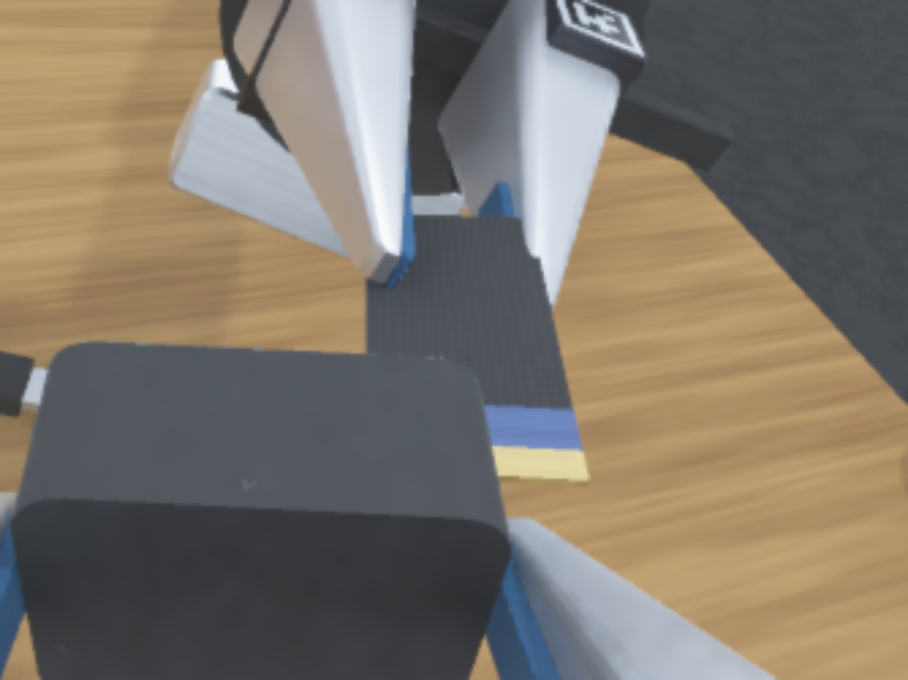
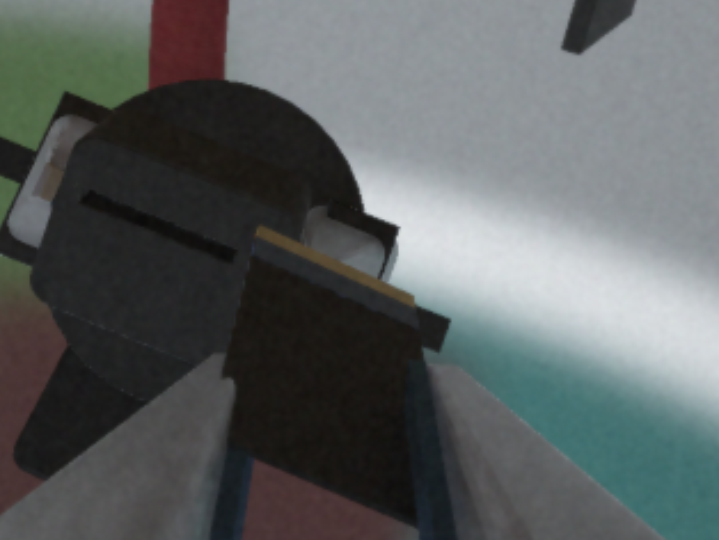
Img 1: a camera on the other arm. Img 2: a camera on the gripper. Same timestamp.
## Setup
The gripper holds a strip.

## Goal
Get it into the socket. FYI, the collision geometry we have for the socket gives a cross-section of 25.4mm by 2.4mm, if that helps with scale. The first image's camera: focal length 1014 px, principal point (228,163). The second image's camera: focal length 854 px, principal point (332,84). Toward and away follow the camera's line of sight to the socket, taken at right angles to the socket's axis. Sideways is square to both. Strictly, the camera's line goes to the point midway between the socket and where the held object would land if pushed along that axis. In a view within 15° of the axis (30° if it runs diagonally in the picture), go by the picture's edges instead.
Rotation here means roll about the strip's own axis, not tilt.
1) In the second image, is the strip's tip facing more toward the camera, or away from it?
away

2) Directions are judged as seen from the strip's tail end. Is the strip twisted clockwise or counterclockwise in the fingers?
clockwise

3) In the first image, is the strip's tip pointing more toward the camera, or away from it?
toward
